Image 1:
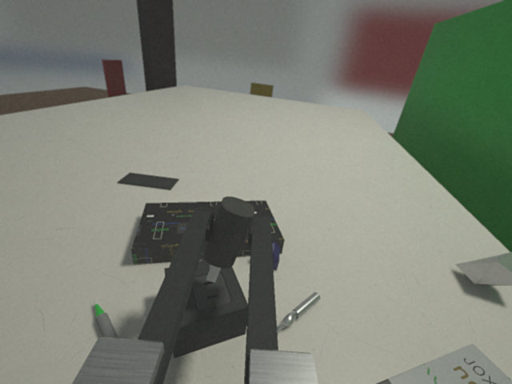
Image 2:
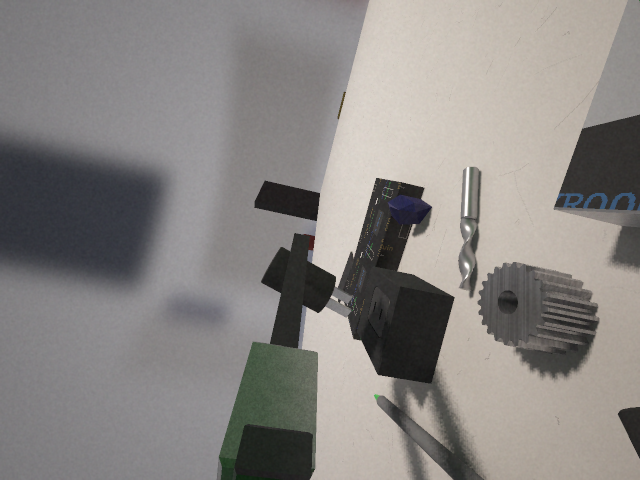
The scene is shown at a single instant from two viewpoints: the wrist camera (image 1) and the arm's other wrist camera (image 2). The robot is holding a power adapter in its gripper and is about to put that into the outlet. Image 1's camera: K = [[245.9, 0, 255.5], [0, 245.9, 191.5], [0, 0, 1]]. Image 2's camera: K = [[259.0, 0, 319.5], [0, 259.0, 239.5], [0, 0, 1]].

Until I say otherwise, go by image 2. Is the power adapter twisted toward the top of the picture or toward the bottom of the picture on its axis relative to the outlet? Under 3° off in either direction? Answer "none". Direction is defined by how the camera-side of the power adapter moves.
down
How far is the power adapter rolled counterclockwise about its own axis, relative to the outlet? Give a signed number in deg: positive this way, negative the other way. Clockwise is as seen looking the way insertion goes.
-23
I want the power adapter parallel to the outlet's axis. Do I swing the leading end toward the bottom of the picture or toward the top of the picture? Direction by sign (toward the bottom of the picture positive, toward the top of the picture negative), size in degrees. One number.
-17
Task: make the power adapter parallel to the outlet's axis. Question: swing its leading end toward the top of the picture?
yes
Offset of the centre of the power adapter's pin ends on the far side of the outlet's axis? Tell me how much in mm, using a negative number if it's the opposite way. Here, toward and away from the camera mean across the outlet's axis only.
-3.0
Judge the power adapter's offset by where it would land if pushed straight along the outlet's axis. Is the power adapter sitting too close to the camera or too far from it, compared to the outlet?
Too close
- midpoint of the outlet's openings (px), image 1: (210, 289)
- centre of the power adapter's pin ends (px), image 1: (211, 274)
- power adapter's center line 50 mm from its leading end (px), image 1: (236, 212)
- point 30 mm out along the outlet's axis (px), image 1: (211, 259)
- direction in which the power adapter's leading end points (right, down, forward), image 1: [-0.35, 0.88, 0.31]
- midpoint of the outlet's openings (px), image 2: (377, 310)
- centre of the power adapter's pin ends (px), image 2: (350, 306)
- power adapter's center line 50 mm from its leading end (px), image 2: (278, 267)
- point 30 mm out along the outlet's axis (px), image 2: (331, 301)
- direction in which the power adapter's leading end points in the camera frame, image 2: [0.87, 0.49, 0.07]
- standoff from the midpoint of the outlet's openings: 18.7 mm
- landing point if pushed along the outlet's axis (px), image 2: (379, 312)
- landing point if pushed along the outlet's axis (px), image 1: (211, 293)
